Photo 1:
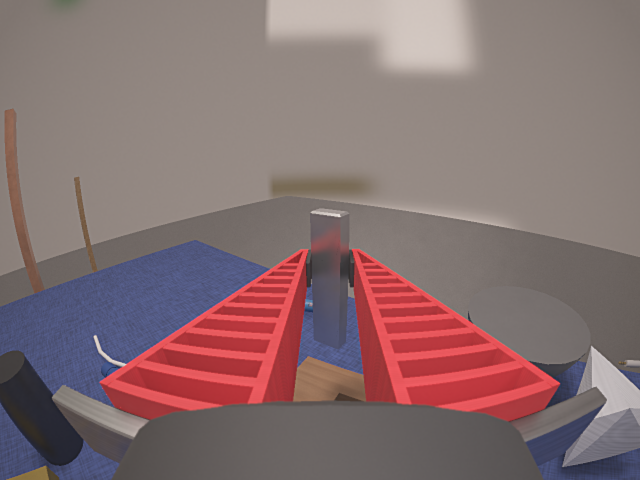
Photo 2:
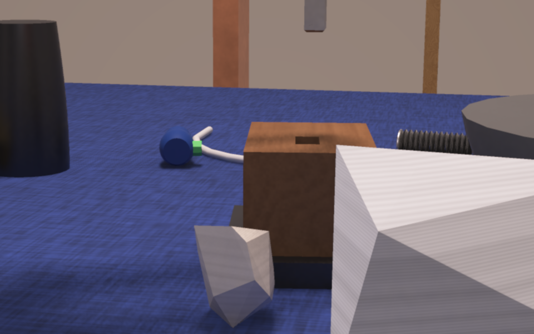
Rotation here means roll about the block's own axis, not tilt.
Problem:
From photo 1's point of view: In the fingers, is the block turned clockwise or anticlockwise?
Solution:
Clockwise
